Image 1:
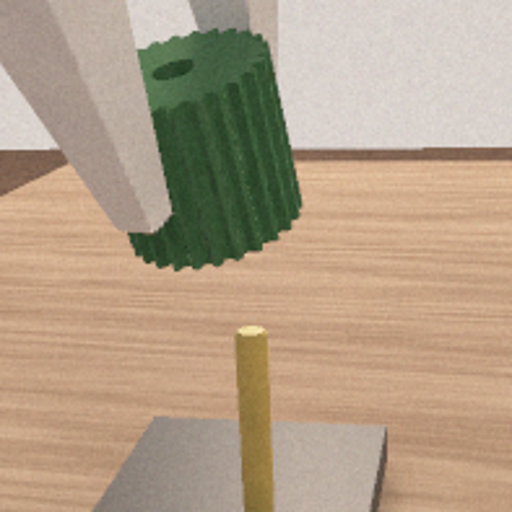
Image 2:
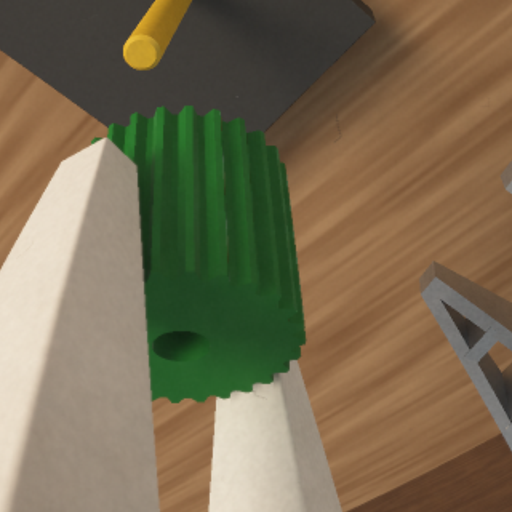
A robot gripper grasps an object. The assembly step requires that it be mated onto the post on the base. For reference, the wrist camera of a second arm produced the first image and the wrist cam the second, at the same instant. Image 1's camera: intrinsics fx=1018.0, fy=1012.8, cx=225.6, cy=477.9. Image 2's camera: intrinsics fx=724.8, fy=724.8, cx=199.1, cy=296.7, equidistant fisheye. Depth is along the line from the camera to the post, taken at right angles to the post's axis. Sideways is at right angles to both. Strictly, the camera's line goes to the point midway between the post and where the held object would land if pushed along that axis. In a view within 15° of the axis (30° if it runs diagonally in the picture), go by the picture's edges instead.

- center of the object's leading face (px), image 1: (216, 221)
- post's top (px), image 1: (250, 330)
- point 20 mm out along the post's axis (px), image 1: (245, 213)
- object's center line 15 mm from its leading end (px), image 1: (189, 127)
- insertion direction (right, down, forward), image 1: [0.06, 0.88, 0.47]
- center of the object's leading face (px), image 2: (181, 186)
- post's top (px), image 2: (141, 54)
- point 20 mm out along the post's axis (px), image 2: (108, 108)
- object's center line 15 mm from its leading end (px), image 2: (181, 283)
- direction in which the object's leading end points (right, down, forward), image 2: [-0.01, -0.82, 0.58]
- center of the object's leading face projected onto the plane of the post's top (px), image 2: (203, 114)
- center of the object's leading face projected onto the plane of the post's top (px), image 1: (224, 358)

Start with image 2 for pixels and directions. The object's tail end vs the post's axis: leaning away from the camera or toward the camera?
away

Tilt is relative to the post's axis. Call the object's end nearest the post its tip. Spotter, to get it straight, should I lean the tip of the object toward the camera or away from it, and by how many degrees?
Away from the camera, 12°

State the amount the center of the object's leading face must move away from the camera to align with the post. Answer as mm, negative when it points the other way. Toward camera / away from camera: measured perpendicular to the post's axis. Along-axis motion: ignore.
-5.1

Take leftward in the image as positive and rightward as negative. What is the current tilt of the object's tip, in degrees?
13°

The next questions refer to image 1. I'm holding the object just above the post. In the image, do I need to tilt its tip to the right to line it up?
No

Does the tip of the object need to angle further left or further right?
Further left
